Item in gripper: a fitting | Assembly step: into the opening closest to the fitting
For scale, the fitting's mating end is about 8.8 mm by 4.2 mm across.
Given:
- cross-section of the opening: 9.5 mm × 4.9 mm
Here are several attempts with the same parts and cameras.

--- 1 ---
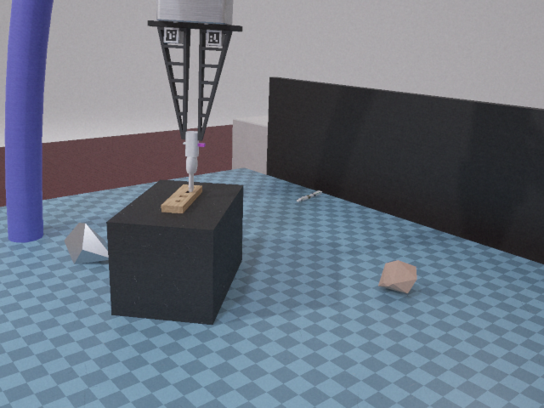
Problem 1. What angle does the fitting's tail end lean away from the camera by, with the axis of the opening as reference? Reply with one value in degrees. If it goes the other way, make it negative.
+1.4
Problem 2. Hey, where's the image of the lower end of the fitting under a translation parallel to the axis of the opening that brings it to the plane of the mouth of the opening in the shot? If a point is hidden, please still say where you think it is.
(191, 192)

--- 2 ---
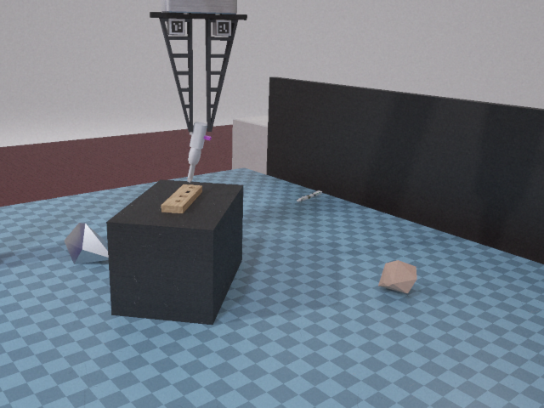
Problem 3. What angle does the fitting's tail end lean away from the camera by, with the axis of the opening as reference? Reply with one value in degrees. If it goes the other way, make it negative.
-3.7
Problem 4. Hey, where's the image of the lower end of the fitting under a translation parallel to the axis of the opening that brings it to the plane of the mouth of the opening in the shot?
(189, 191)

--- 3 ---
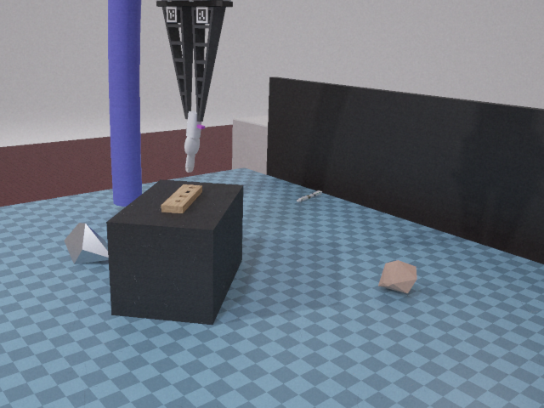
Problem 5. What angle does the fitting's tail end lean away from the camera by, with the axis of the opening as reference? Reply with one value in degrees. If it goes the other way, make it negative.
-2.1
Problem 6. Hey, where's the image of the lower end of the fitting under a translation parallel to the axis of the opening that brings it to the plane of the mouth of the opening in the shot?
(189, 191)
